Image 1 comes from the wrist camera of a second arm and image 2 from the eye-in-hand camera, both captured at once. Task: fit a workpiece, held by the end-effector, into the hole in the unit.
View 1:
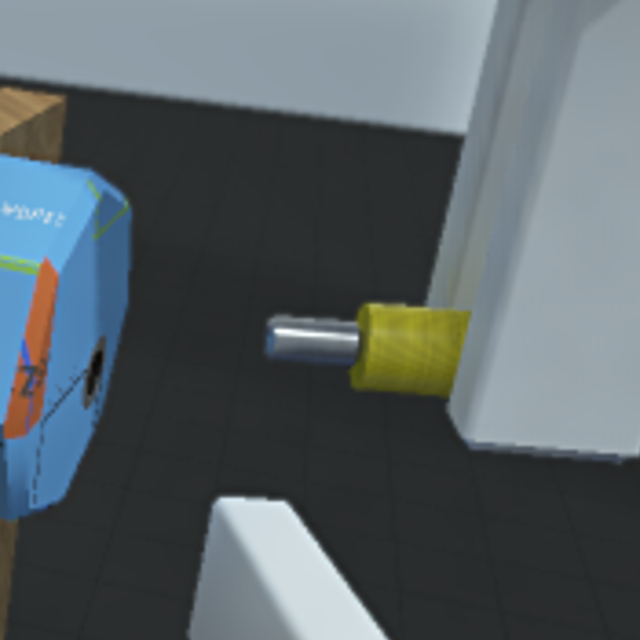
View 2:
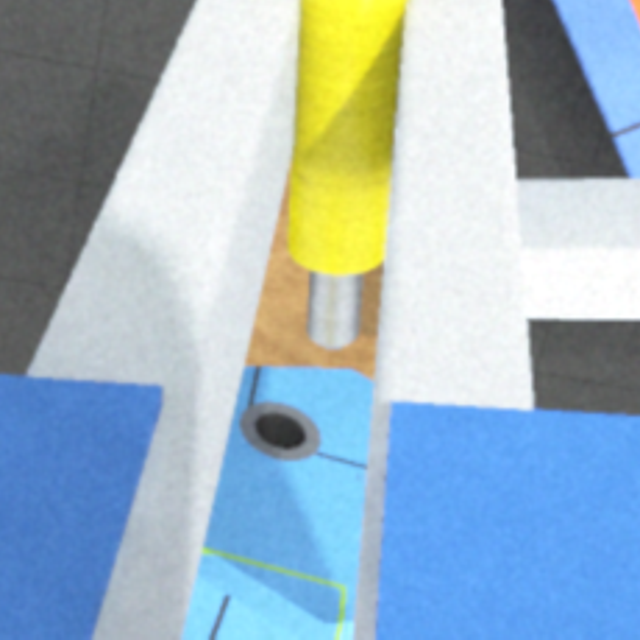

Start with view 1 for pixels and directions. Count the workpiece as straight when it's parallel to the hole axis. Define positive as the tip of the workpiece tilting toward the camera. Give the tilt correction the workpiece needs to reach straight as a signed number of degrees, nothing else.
-13

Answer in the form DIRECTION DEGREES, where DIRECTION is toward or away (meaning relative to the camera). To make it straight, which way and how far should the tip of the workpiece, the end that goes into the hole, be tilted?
away 13

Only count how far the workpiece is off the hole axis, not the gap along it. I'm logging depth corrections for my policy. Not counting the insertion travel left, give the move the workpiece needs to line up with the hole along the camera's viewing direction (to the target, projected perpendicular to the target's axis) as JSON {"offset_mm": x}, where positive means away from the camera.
{"offset_mm": 4.2}

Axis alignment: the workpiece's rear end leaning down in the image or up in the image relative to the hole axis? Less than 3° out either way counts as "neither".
Up

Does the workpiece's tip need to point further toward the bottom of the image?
No
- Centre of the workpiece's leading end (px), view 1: (265, 338)
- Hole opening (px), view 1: (94, 372)
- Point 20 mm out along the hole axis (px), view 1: (247, 408)
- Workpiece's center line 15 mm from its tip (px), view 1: (394, 348)
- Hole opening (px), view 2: (280, 430)
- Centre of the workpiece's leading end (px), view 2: (332, 336)
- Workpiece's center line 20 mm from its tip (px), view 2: (343, 167)
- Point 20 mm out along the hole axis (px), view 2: (334, 287)
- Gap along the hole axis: 20.4 mm
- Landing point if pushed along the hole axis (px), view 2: (274, 489)
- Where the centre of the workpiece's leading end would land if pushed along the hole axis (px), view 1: (103, 303)
